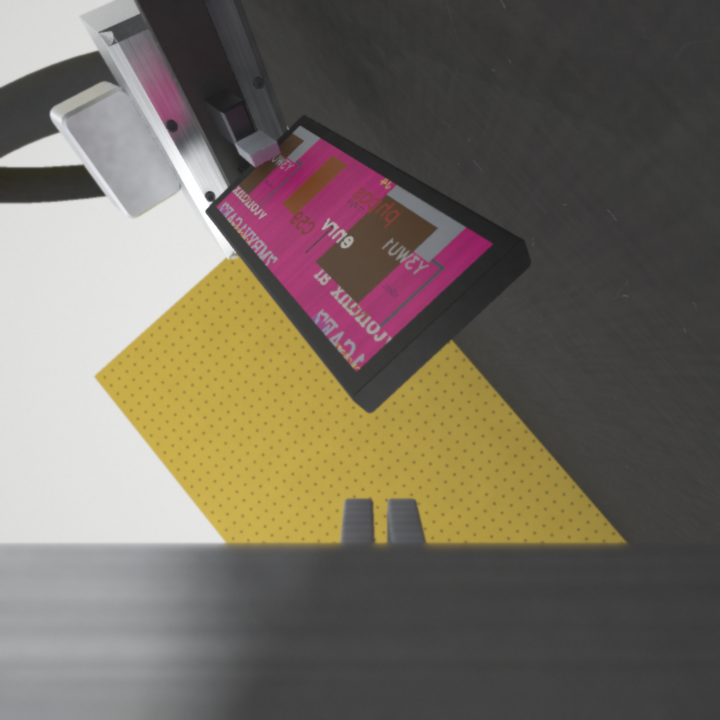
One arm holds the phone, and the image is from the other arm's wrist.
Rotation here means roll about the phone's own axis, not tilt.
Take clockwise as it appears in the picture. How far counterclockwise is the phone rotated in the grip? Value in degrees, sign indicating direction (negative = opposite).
+16
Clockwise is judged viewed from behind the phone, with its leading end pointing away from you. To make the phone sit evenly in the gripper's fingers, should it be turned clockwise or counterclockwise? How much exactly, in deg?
16° counterclockwise
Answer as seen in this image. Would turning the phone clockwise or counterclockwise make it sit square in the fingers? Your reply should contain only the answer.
Clockwise
